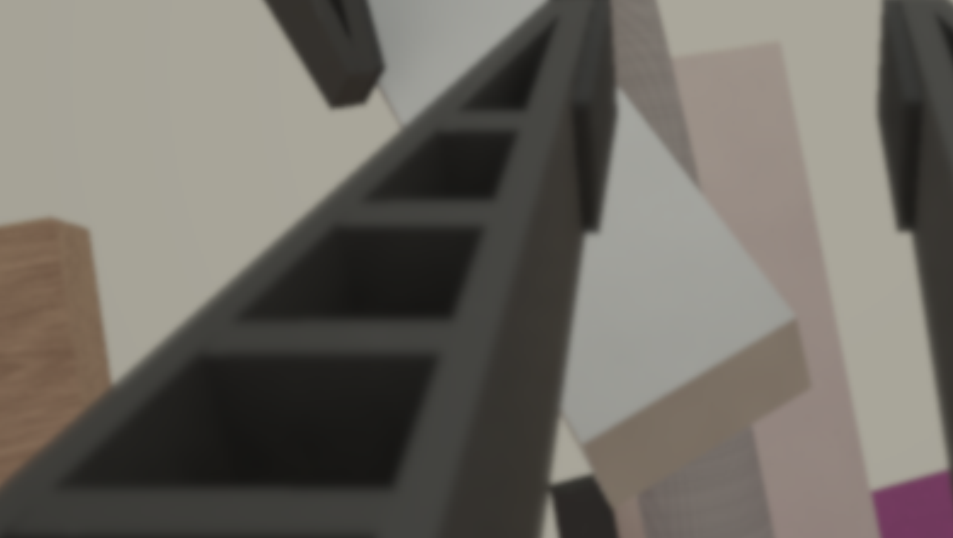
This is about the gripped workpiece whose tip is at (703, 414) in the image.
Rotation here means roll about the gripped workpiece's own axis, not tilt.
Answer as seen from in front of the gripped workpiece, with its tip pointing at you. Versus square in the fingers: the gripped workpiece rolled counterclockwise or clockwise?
Counterclockwise
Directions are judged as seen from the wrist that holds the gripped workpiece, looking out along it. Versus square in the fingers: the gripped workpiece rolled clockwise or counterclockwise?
Clockwise
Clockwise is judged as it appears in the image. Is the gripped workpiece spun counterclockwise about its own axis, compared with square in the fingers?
Yes
